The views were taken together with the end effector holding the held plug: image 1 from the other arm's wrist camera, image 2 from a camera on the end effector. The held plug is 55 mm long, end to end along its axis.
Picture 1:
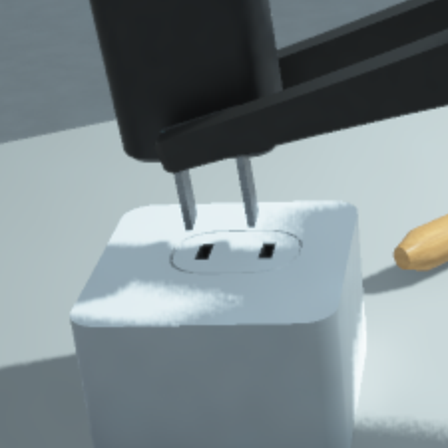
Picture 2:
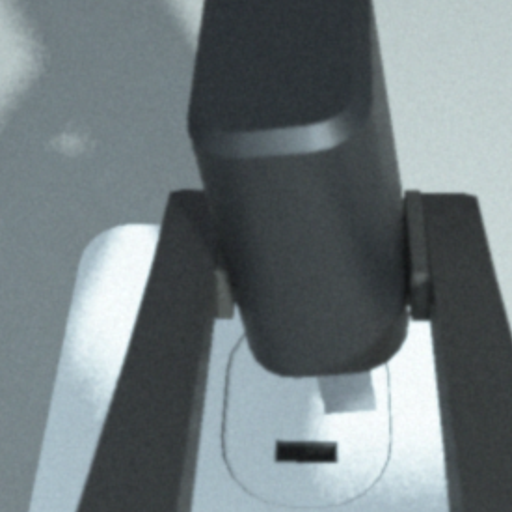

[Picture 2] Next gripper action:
Tilt the held plug's rear end 9 degrees to the right, pivoting on its tip. Shift the held plug 5.4 mm to the left and 3.1 mm toward the viewer. Then slide it straight in.
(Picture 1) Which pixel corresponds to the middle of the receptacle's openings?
[235, 251]
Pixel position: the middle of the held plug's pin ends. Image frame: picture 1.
[222, 222]
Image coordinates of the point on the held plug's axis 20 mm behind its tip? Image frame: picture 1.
[205, 134]
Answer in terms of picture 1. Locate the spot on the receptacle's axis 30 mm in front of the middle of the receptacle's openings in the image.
[219, 107]
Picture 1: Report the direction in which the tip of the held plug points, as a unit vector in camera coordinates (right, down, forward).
[0.09, 0.77, 0.63]
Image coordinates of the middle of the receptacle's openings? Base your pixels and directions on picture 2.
[307, 403]
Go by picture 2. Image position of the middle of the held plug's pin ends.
[351, 362]
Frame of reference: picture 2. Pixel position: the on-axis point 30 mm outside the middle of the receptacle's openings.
[306, 249]
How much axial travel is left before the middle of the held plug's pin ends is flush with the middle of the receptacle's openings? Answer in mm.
4.1 mm
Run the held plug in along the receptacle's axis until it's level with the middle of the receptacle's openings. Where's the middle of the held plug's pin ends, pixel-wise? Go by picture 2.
[350, 381]
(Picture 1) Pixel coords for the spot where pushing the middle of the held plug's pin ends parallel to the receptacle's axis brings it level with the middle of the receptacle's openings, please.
[224, 240]
